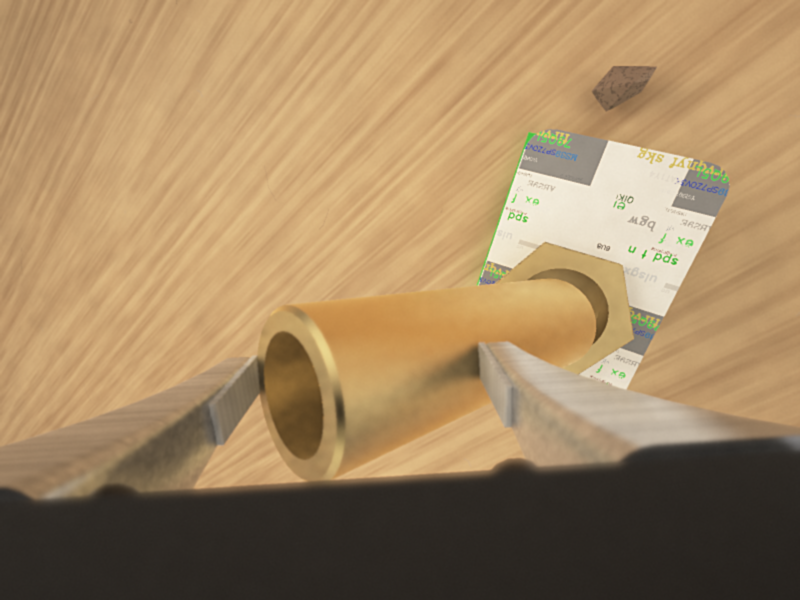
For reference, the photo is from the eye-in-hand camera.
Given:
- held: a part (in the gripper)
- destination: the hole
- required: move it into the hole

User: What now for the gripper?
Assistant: Swing the part's back end 28° right and 3° down in the image, pivoting on its leading end. Move the part 5 mm right. Then guide it straight in.

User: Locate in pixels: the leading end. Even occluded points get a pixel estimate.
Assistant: (549, 322)

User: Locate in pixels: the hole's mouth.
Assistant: (557, 313)

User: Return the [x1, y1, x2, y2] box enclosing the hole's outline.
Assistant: [511, 268, 608, 356]

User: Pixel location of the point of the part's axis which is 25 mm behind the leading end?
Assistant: (518, 331)

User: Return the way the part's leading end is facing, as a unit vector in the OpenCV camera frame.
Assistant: [0.73, -0.09, 0.68]

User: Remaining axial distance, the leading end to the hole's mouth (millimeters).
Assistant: Can't tell exactly when looking along the axis: about 9 to 29 mm. A side view would settle it.

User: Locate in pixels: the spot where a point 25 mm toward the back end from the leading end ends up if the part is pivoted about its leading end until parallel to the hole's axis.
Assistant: (551, 340)

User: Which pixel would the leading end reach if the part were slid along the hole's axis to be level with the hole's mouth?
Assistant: (547, 311)

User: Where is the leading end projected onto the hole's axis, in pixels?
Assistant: (560, 324)
